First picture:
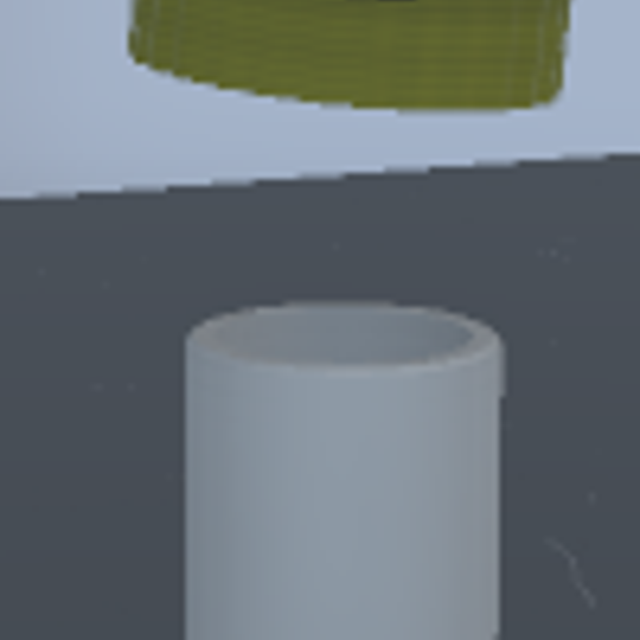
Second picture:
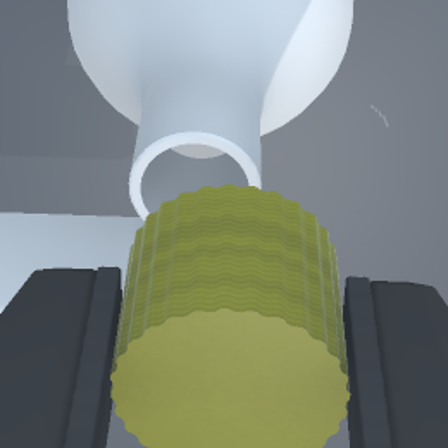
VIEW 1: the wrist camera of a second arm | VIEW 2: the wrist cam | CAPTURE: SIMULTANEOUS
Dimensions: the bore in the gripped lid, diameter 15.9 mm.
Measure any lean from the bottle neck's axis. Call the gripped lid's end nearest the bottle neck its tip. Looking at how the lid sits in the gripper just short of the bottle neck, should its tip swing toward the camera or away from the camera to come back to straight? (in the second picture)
Its tip should swing 5.4° away from the camera.
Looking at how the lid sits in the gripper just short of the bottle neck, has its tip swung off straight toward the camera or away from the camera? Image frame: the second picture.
Its tip has swung 5.4° toward the camera.
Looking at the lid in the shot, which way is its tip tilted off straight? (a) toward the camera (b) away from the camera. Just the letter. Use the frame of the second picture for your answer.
a
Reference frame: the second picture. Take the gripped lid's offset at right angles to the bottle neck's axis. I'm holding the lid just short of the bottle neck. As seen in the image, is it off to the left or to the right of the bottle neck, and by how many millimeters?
To the right, 4.4 mm
